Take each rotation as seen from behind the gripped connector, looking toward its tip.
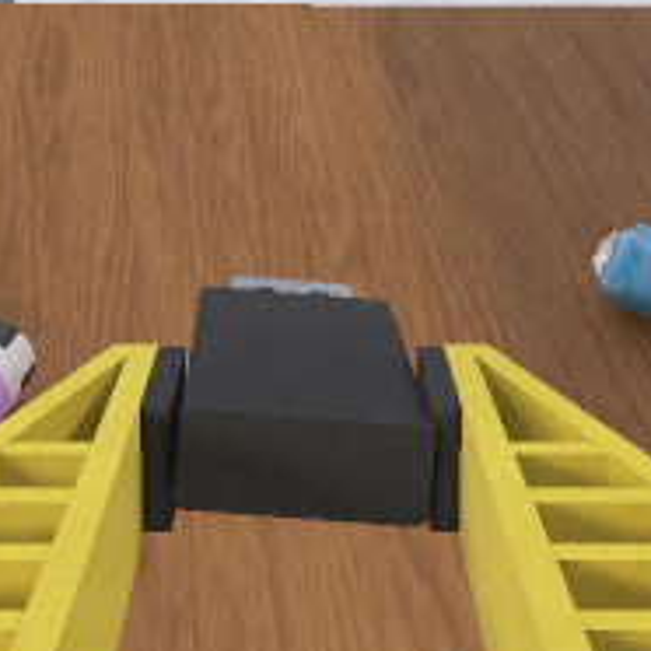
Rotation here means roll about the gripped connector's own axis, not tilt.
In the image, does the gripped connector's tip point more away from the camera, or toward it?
away
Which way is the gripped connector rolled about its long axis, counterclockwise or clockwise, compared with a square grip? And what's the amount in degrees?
clockwise, 5°
